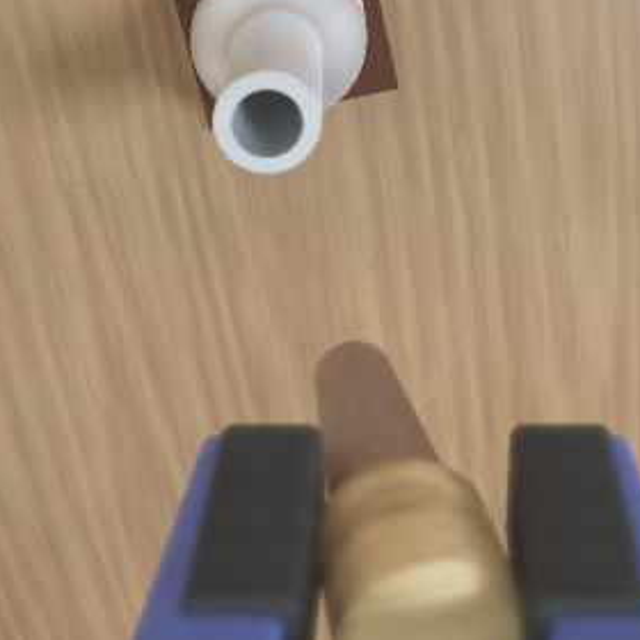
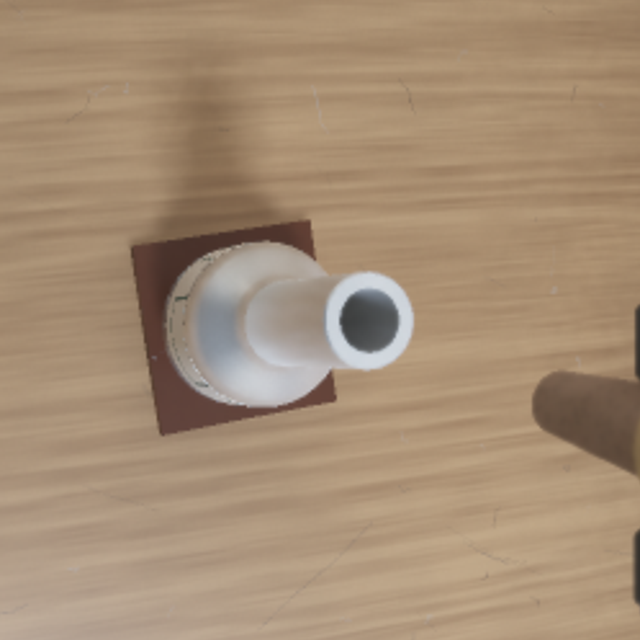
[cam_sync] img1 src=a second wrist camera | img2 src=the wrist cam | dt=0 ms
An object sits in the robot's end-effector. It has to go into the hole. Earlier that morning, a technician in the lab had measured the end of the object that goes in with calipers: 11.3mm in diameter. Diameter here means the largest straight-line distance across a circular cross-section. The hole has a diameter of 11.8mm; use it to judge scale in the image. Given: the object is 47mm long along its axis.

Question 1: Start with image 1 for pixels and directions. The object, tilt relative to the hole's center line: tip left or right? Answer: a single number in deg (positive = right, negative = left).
-6.5
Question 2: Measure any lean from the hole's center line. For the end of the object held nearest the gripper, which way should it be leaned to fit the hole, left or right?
left
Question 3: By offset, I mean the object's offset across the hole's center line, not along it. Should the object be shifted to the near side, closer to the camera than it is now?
Yes
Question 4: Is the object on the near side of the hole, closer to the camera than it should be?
No
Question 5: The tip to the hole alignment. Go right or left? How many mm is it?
12.2 mm left
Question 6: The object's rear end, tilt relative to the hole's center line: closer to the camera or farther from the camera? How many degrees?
0.5° closer
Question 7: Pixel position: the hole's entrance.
(267, 123)
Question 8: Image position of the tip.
(353, 376)
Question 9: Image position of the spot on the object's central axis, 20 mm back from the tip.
(382, 472)
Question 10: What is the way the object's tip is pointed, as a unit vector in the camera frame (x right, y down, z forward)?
[-0.18, -0.54, 0.83]
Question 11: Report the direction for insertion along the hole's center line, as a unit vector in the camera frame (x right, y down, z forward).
[-0.07, -0.54, 0.84]
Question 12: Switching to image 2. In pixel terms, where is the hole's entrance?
(369, 320)
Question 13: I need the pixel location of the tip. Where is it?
(559, 402)
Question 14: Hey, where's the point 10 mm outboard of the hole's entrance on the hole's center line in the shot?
(391, 319)
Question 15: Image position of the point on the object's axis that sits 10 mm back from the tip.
(598, 414)
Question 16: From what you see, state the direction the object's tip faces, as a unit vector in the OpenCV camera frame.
[-0.48, -0.18, 0.86]
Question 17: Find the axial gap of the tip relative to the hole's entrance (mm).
78.7
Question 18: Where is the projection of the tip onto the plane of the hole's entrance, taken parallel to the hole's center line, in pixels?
(341, 385)
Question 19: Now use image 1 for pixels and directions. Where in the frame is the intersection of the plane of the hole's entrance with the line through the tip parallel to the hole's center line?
(341, 150)
